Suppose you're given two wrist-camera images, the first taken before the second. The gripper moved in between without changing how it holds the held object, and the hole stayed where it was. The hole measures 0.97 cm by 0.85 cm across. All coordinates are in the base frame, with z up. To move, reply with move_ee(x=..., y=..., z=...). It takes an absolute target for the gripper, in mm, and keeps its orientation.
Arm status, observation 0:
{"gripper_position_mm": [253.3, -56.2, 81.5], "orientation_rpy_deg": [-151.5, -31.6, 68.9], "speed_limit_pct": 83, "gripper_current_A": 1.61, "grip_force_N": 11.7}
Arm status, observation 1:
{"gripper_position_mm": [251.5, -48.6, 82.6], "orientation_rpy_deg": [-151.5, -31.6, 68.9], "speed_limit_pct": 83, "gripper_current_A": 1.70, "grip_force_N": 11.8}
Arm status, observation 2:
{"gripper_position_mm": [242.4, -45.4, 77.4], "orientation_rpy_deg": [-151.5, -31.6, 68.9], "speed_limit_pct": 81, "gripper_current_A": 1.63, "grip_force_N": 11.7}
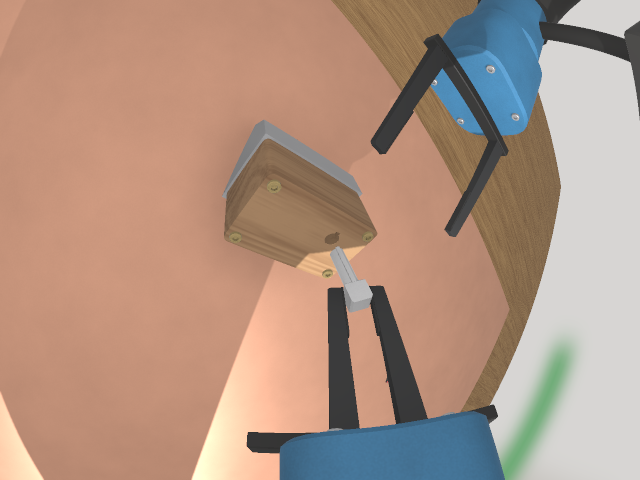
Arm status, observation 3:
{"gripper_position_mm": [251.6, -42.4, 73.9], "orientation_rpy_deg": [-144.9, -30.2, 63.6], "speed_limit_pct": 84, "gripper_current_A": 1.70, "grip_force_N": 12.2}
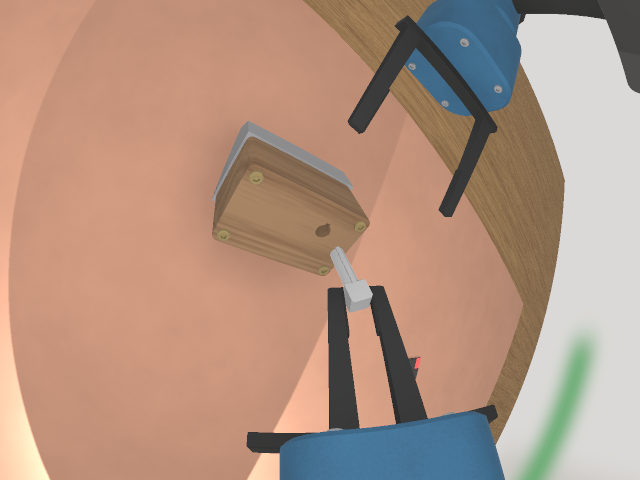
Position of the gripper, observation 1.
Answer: [251.5, -48.6, 82.6]
